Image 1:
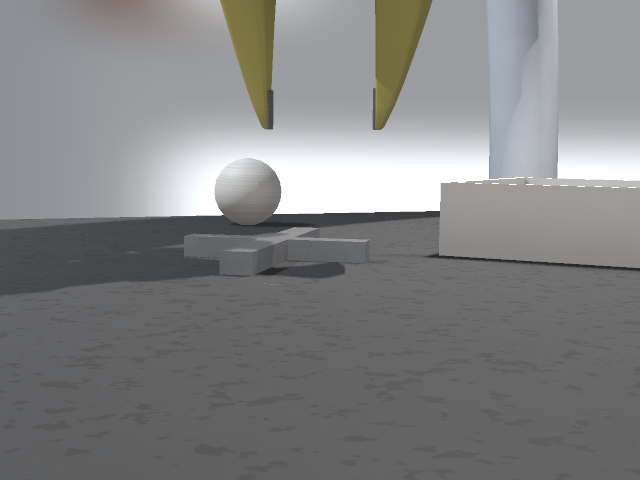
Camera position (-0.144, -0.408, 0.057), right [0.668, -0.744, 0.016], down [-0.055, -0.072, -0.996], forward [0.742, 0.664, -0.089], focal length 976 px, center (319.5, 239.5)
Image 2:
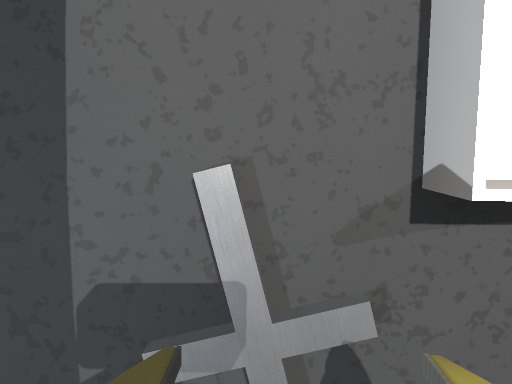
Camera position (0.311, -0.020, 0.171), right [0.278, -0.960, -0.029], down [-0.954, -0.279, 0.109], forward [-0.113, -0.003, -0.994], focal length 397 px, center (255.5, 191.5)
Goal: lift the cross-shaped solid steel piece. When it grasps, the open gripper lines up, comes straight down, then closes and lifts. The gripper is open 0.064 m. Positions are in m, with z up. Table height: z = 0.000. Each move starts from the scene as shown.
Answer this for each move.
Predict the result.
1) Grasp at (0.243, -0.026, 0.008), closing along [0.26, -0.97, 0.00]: A finger hits the cross-shaped solid steel piece on the way in.
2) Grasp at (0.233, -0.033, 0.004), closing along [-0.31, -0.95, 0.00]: It's held firmly, and lifts cleanly.
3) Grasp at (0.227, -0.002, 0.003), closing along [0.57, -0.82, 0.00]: A finger hits the cross-shaped solid steel piece on the way in.
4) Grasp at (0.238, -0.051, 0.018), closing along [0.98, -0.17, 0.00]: The fingers miss it, and close on air.
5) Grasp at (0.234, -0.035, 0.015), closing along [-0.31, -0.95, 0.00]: The fingers miss it, and close on air.
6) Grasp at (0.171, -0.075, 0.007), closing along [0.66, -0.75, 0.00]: It swings in the fingers, since they grip too far from its center of mass.
